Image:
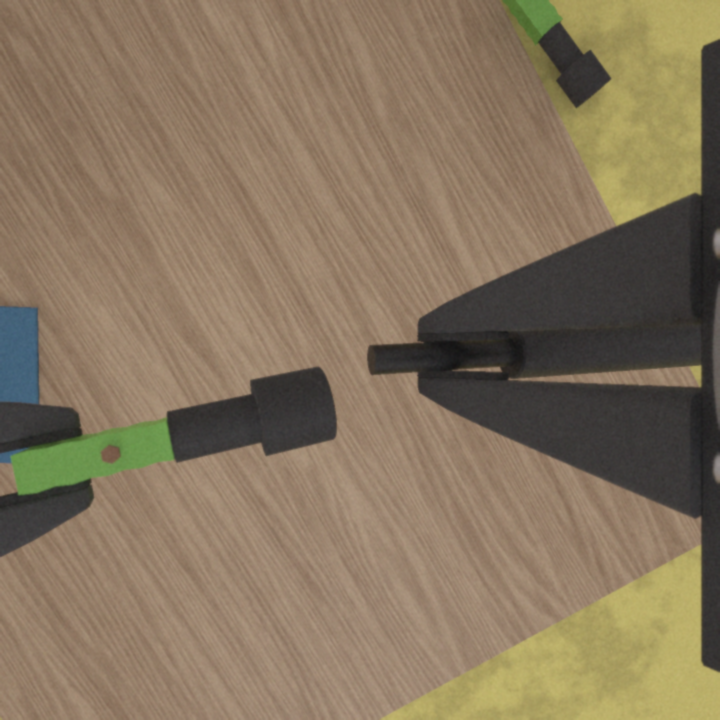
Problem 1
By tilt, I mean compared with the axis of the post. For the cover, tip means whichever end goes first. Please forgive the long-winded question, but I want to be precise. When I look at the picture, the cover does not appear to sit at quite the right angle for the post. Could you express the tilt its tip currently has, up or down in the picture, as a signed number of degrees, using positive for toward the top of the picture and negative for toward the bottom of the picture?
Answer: +8°
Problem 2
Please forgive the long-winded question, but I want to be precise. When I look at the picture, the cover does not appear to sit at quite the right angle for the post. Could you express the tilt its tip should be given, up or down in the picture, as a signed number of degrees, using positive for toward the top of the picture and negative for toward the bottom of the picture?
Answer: -8°
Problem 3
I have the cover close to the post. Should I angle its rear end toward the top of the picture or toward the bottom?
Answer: Top
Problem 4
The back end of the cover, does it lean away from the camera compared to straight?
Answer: No
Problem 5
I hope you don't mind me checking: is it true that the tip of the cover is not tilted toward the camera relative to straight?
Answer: Yes
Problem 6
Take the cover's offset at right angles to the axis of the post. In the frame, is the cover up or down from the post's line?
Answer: It's down from the line in the frame.
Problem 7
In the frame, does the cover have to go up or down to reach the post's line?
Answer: It has to go up in the frame.
